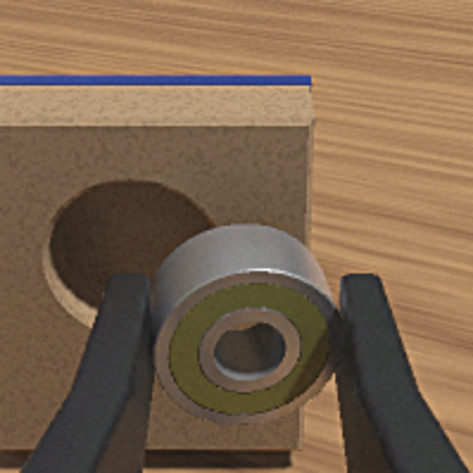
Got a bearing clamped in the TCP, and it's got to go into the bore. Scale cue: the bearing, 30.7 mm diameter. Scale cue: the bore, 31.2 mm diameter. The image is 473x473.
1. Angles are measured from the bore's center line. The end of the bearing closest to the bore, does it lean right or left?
It leans left.
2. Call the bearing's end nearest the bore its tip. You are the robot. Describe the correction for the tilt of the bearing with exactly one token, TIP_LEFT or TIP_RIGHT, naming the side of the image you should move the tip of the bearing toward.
TIP_RIGHT
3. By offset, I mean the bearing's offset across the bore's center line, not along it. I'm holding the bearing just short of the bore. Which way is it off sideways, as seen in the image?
Right.
